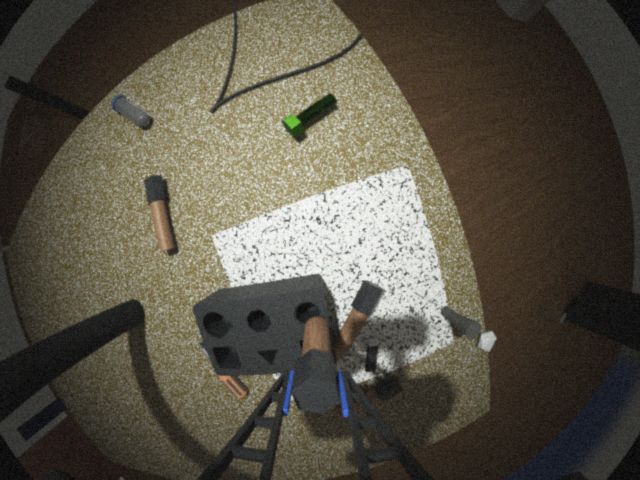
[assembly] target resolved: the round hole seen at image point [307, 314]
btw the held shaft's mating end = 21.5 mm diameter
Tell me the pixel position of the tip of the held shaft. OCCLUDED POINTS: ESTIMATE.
(316, 327)
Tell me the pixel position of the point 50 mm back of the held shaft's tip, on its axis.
(316, 355)
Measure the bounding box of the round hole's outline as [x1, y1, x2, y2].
[295, 303, 319, 325]
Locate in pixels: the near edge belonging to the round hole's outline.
(307, 303)
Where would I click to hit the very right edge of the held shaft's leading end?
(328, 327)
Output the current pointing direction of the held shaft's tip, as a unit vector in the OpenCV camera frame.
[-0.01, -0.06, 1.00]
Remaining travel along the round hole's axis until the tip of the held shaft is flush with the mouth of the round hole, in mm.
Unclear from this far: about 0 to 22 mm. A closer look would settle it.
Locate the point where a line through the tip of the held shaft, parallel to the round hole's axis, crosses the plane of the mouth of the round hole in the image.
(316, 326)
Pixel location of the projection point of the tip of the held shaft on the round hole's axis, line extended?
(307, 315)
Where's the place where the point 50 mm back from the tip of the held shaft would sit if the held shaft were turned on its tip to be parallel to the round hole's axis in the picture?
(316, 355)
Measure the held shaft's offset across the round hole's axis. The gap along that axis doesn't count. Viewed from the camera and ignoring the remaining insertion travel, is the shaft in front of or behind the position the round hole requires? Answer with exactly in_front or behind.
behind
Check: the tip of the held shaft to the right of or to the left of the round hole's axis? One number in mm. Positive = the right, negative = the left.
9.5
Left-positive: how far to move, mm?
9.5 mm
